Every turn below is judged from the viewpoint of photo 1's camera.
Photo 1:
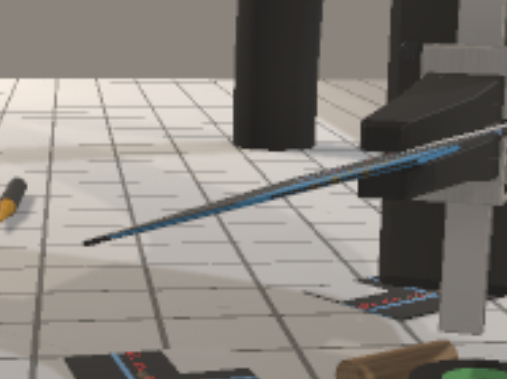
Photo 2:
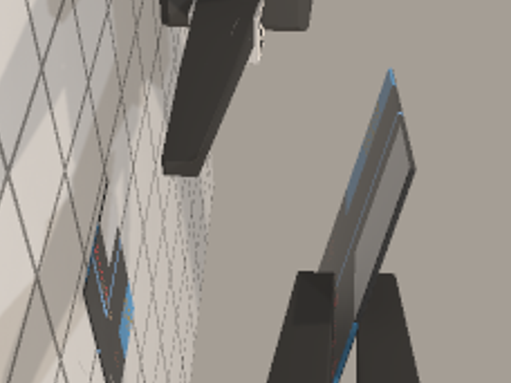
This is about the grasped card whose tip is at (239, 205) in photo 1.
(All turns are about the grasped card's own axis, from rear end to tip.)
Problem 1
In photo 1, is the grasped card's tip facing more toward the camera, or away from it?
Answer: toward
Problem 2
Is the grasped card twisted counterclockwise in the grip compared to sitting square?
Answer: yes
